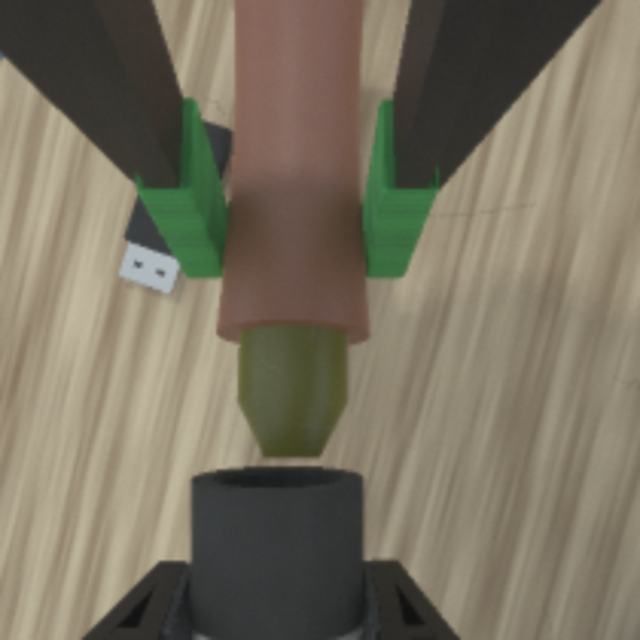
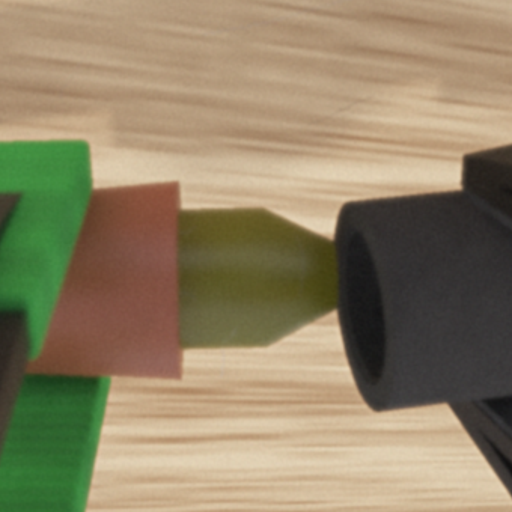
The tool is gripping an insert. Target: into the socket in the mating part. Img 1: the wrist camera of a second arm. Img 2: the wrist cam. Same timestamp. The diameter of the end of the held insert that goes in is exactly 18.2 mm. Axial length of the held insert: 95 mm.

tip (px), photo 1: [291, 458]
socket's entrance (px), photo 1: [278, 477]
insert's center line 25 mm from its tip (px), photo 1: [294, 307]
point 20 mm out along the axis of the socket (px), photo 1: [278, 348]
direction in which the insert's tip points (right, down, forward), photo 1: [-0.01, 0.98, -0.19]
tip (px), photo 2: [333, 275]
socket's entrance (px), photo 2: [360, 304]
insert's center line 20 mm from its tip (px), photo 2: [181, 278]
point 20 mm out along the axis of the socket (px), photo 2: [206, 322]
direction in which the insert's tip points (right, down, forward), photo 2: [1.00, -0.02, 0.01]
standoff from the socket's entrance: 2.4 mm
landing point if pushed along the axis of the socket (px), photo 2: [350, 273]
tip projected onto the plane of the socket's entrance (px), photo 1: [291, 472]

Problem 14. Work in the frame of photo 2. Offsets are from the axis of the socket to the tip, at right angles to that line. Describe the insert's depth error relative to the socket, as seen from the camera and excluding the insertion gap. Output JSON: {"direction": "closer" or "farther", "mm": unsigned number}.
{"direction": "farther", "mm": 2.7}

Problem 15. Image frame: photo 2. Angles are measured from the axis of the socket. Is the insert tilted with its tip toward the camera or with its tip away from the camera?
It's tilted 7° with its tip toward the camera.

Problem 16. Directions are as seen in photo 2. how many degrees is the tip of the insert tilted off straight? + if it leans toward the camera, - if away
+7°

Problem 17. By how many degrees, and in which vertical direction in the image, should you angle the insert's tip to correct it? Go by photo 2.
5° up

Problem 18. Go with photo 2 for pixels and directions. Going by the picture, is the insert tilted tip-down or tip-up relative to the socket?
tip-down

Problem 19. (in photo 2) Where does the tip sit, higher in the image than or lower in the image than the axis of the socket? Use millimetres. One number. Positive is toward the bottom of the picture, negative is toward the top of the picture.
-4.1
